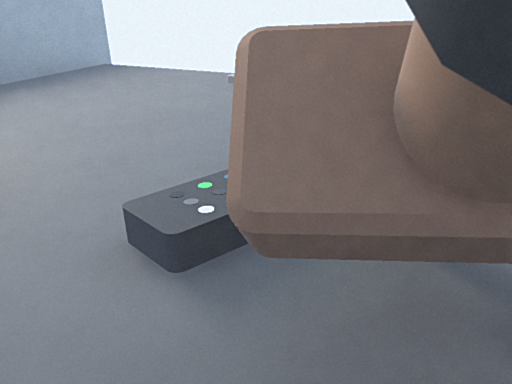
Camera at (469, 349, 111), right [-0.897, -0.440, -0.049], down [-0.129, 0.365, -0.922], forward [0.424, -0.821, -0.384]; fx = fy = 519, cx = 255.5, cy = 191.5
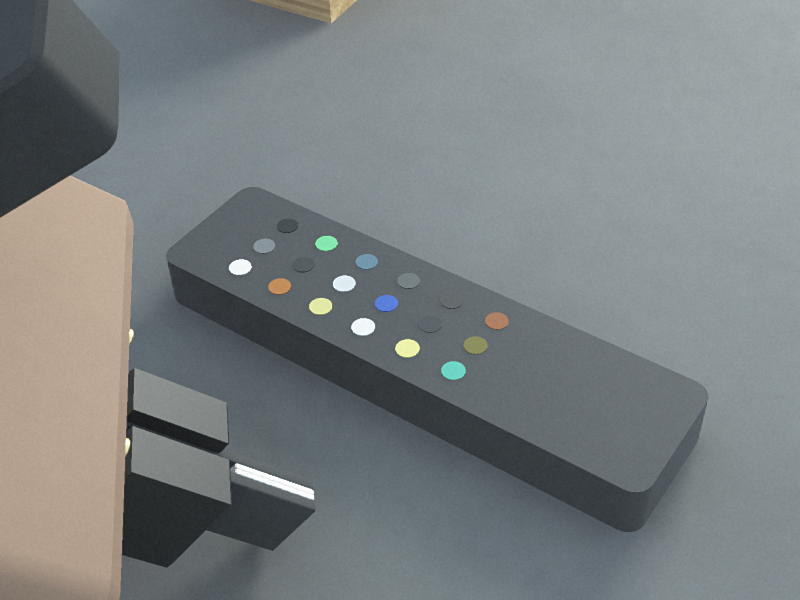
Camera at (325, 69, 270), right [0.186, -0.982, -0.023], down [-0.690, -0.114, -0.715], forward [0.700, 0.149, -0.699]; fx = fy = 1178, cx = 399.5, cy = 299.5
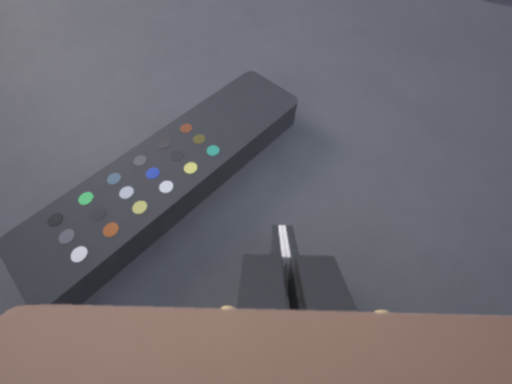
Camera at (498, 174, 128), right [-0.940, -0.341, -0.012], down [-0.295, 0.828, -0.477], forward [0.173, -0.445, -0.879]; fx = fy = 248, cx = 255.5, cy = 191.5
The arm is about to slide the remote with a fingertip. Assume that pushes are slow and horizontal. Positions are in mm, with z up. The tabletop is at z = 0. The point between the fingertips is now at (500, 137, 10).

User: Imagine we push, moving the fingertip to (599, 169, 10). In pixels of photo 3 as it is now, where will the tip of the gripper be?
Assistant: (72, 235)

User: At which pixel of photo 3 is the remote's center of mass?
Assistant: (175, 169)

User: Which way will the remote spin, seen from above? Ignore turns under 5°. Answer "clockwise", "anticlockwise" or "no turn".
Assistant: clockwise
